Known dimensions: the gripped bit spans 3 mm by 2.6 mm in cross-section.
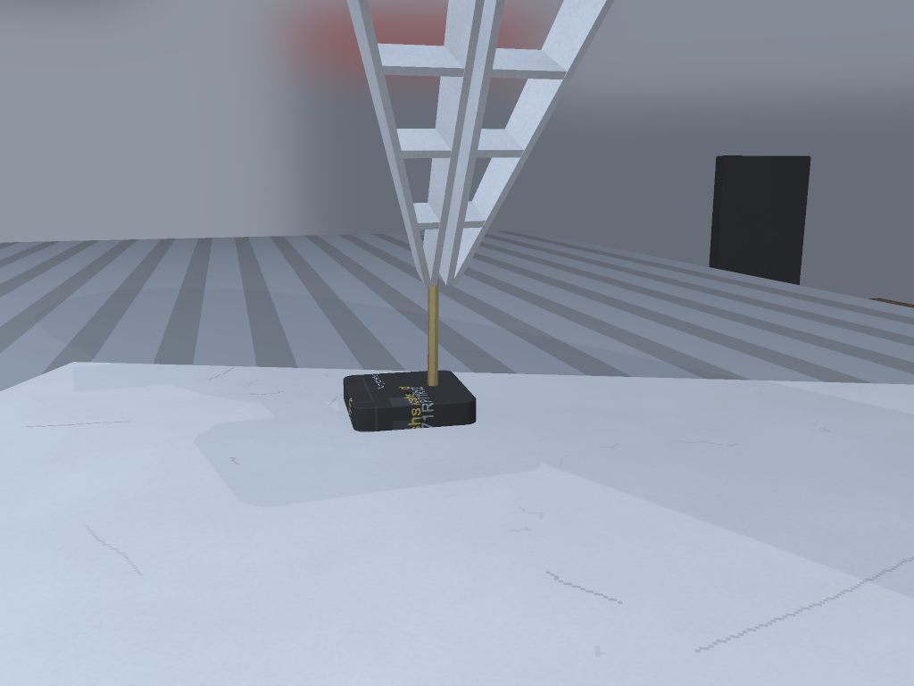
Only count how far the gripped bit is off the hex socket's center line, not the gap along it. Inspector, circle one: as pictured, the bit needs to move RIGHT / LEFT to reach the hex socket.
Left

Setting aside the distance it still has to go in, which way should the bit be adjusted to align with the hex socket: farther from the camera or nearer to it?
Nearer
